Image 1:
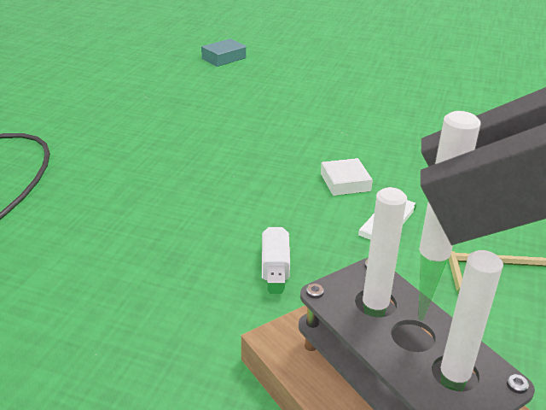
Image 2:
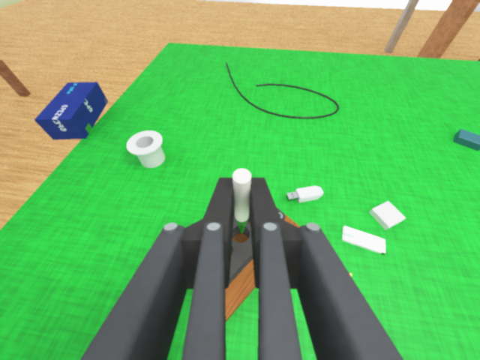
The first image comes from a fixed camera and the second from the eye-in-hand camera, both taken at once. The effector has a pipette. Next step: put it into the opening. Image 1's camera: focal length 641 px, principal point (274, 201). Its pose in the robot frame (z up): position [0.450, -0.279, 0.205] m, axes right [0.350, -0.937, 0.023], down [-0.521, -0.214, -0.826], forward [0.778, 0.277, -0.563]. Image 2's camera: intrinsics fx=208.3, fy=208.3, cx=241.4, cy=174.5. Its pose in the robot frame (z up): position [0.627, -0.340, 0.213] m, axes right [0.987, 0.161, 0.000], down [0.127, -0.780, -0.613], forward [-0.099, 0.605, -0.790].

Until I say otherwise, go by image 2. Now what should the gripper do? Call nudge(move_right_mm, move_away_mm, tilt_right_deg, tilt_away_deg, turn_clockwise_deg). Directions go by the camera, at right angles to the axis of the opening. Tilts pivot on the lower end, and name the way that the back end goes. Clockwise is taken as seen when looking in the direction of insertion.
nudge(-0.9, 1.5, 0, 0, 0)
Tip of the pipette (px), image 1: (420, 319)
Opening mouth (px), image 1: (413, 335)
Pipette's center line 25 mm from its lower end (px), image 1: (432, 262)
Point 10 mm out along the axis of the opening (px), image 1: (417, 314)
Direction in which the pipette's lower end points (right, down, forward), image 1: [-0.02, 0.83, 0.56]
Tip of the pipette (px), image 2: (241, 232)
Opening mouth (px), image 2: (240, 233)
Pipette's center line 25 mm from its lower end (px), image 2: (241, 218)
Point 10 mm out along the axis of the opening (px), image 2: (240, 229)
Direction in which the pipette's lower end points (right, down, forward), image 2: [0.00, 0.61, 0.79]
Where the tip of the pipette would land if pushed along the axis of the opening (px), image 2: (241, 235)
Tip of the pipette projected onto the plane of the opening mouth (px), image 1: (417, 334)
